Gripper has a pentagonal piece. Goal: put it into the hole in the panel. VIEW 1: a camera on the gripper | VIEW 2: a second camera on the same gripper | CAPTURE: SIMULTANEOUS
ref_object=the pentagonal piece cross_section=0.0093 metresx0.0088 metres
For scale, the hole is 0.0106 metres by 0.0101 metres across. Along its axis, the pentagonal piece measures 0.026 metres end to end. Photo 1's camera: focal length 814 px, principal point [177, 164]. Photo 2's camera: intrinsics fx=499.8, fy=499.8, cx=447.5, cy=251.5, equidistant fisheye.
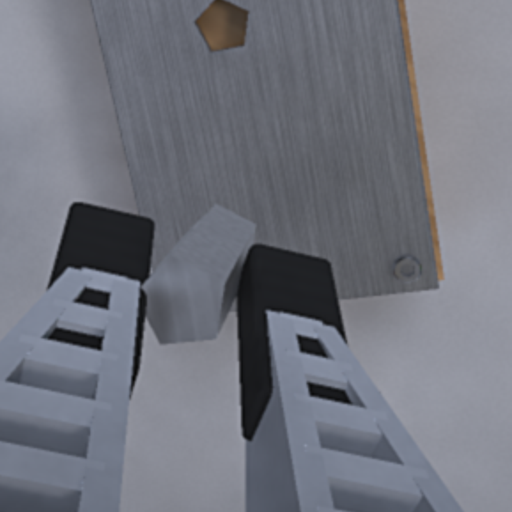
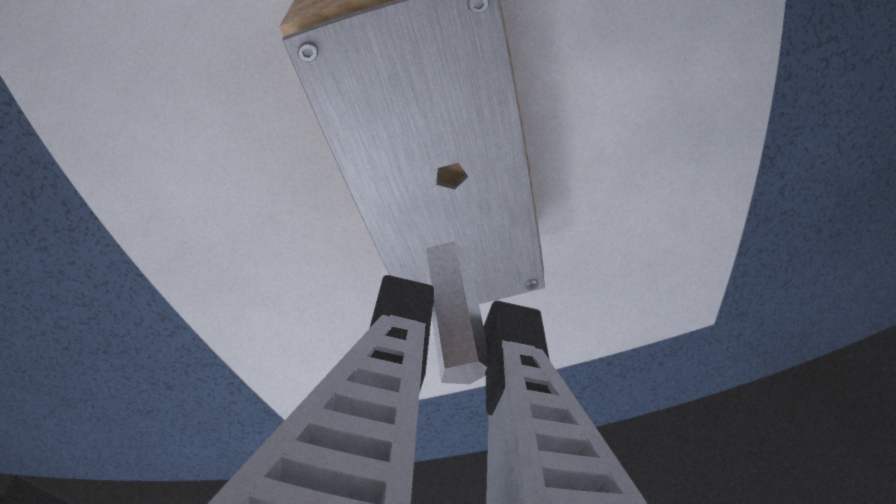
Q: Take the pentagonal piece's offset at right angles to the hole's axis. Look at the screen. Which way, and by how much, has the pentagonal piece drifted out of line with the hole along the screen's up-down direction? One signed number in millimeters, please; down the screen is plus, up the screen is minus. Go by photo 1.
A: +21.7 mm

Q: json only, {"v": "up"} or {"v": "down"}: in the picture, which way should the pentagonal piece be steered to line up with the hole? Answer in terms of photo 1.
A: {"v": "up"}

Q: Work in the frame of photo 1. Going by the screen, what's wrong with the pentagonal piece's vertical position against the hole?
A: It's low

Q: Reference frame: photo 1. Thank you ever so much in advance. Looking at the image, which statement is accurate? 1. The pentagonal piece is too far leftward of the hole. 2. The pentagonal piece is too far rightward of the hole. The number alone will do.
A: 2

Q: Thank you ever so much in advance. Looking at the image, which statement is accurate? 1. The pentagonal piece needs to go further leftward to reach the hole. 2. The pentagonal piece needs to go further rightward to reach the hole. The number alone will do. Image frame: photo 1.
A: 1

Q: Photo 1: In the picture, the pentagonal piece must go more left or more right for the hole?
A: More left

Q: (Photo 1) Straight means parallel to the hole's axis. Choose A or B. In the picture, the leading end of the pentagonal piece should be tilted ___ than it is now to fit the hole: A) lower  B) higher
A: B

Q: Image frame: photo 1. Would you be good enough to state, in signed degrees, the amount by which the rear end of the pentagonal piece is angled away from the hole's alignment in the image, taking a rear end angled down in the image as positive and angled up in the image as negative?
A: -7°

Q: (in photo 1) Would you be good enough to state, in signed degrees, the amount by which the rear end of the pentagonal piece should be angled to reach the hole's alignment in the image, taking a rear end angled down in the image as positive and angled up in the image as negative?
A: +7°
